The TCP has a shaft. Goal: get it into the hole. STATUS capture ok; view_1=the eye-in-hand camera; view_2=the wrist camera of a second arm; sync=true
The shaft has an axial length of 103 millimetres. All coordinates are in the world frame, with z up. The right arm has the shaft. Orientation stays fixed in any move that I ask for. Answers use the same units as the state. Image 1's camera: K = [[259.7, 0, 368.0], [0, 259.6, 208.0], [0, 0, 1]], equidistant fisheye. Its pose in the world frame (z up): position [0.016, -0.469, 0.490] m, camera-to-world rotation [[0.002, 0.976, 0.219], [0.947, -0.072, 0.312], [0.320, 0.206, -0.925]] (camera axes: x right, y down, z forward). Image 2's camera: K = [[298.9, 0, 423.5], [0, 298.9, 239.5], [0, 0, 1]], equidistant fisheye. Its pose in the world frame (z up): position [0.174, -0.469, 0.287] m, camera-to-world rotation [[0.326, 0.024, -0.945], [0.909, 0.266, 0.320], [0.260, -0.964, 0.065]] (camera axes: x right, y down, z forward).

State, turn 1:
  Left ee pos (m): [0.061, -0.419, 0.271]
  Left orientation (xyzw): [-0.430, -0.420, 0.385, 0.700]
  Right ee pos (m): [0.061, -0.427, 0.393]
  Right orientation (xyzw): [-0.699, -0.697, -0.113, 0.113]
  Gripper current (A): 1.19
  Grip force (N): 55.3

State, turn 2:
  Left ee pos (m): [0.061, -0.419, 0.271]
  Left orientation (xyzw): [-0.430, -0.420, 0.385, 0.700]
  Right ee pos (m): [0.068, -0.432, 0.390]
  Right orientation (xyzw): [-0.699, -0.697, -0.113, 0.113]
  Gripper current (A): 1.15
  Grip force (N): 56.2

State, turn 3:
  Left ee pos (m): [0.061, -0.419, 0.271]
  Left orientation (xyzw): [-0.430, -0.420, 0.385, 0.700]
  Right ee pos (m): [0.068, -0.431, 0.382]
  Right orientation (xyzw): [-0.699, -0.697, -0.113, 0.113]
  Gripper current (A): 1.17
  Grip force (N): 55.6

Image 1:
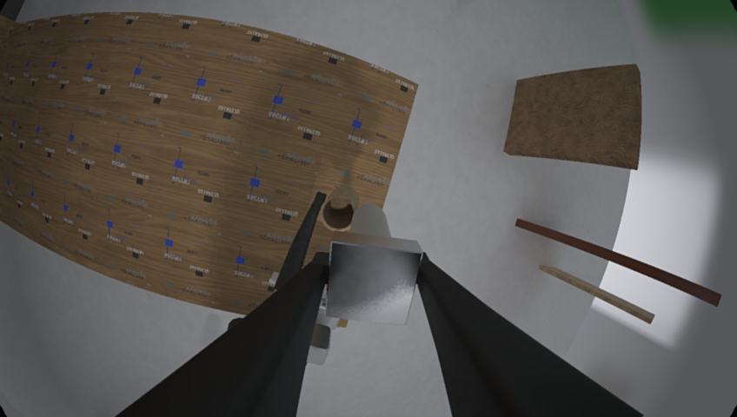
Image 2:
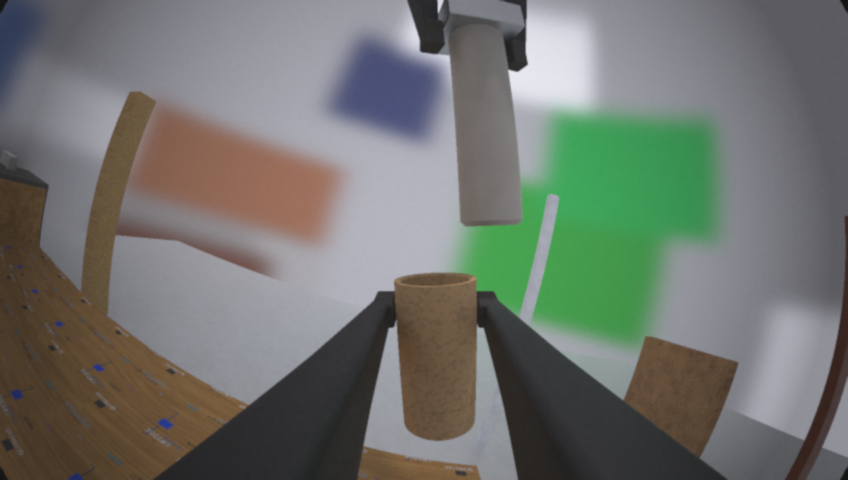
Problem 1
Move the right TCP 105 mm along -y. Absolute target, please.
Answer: [0.068, -0.536, 0.382]

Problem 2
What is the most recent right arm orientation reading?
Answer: [-0.699, -0.697, -0.113, 0.113]

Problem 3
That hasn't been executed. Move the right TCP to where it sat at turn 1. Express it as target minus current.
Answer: [-0.007, 0.004, 0.011]
